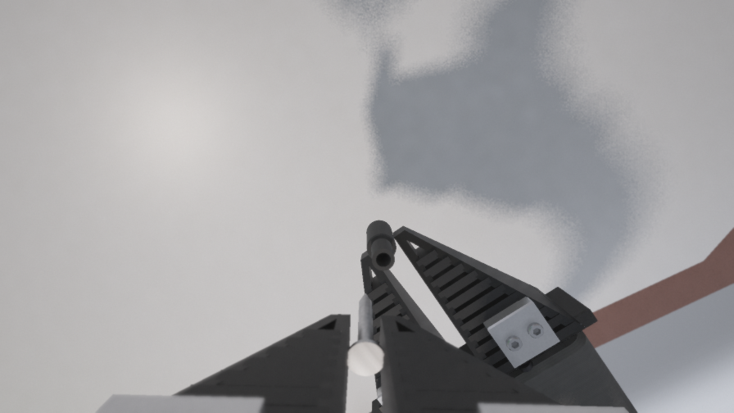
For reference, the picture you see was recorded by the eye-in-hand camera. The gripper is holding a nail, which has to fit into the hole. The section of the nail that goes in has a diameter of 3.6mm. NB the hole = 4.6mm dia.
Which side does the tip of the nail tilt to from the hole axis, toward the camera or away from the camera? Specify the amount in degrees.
0.0°
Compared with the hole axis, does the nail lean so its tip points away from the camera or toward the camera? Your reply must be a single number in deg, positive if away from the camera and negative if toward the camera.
0.0
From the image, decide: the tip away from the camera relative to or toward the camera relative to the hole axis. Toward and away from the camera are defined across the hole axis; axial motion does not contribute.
Away
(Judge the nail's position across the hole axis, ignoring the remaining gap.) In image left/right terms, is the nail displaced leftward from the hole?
Yes
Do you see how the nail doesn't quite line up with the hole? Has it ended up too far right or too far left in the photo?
It's ended up too far left.
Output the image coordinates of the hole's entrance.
(383, 259)
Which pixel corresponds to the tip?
(365, 294)
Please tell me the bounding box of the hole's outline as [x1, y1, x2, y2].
[375, 252, 390, 266]
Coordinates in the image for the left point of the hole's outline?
(375, 260)
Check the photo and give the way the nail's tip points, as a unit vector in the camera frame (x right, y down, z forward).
[-0.01, -0.21, 0.98]
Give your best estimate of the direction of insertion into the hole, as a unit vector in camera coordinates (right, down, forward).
[-0.01, -0.21, 0.98]
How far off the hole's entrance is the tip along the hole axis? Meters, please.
0.0068 m
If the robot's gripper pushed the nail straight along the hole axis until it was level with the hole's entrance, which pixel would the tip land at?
(365, 284)
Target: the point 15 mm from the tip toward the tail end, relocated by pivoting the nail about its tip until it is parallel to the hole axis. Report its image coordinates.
(365, 322)
